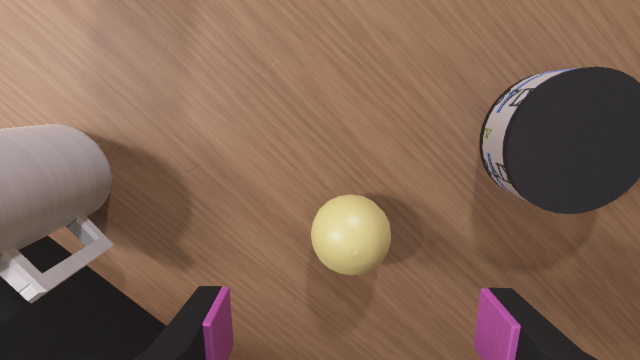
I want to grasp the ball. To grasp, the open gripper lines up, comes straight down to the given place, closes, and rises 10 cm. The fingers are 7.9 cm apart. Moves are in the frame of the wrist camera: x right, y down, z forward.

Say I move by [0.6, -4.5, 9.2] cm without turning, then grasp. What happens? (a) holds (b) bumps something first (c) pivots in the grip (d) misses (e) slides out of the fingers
d
